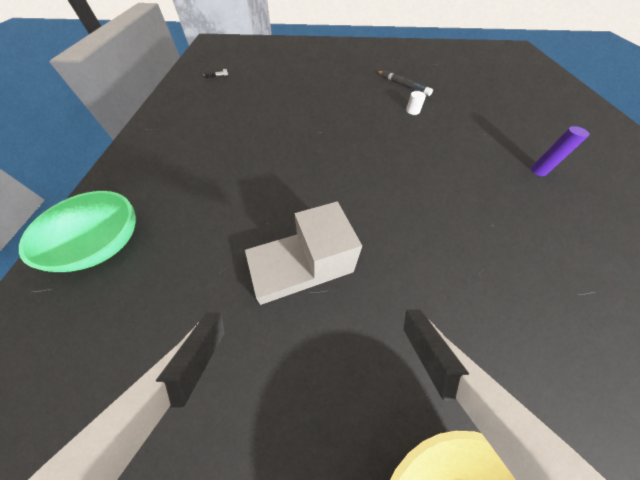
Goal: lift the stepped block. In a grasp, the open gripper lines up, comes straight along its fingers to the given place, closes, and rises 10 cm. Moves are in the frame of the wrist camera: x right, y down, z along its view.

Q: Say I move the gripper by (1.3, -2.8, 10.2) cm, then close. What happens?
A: It's held firmly, and lifts cleanly.

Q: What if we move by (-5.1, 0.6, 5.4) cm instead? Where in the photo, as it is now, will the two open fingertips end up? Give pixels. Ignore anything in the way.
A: (182, 304) and (304, 302)

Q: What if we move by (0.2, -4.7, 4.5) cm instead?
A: (254, 226) and (381, 226)

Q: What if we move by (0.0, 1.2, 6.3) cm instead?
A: (259, 307) and (373, 306)

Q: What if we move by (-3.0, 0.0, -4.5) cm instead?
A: (40, 383) and (354, 376)
